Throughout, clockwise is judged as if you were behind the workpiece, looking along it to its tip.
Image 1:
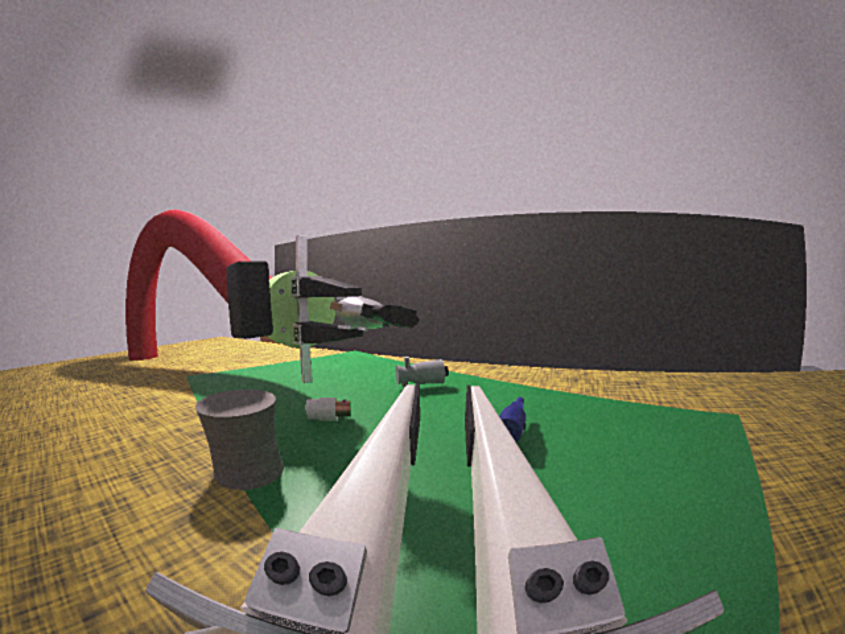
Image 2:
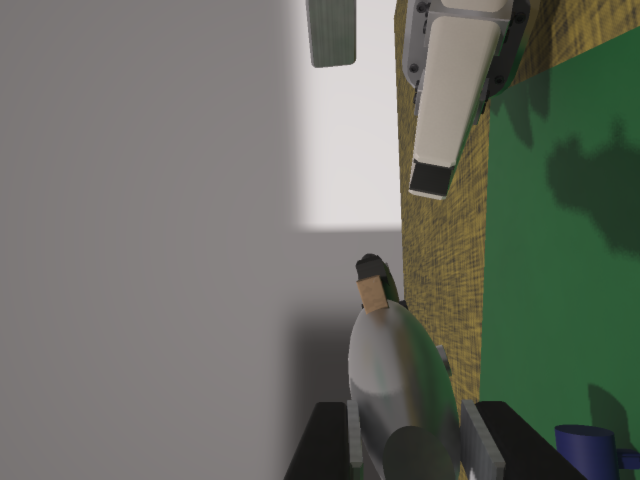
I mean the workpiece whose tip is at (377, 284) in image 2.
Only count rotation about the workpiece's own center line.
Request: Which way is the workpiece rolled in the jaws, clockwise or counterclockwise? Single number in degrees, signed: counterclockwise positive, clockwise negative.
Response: 16

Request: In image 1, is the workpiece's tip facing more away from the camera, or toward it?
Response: toward
